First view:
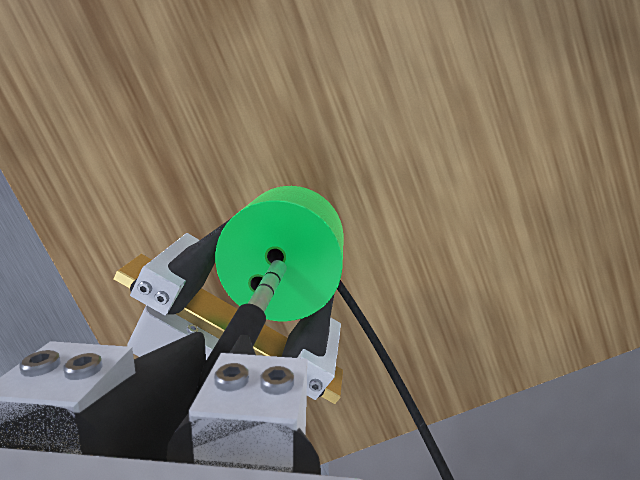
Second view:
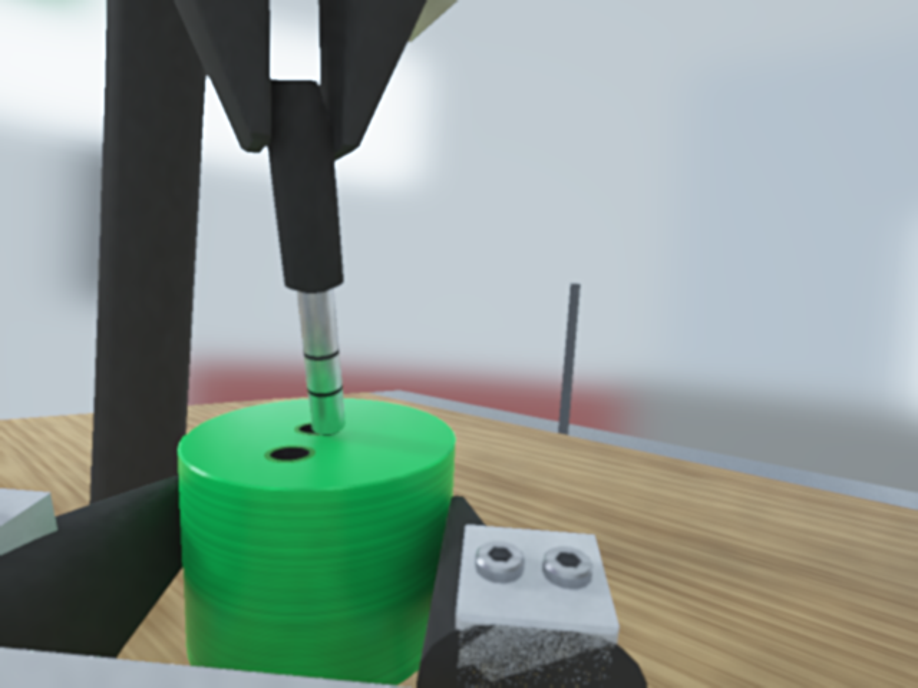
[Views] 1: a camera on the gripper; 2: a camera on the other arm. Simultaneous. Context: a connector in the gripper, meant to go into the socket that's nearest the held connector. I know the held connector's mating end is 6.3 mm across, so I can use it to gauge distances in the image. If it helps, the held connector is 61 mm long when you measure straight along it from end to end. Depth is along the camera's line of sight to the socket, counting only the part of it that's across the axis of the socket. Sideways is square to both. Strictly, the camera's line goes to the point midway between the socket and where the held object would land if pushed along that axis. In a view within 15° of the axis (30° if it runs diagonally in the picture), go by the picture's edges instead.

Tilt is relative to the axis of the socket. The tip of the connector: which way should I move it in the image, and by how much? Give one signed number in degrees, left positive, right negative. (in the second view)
5°
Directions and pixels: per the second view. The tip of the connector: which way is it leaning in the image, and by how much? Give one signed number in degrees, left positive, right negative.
-5°
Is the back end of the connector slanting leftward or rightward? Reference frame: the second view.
It slants leftward.
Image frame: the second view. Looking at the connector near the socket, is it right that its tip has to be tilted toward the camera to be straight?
Yes
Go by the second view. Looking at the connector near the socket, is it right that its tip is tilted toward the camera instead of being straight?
No
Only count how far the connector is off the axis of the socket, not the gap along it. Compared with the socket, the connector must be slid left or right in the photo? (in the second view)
Left
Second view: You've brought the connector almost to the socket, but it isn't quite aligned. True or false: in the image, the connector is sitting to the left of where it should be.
False
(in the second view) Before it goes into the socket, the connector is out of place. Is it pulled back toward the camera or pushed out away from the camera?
Pulled back
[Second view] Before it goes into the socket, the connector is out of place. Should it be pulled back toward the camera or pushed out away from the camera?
Pushed out
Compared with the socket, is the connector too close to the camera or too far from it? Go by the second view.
Too close
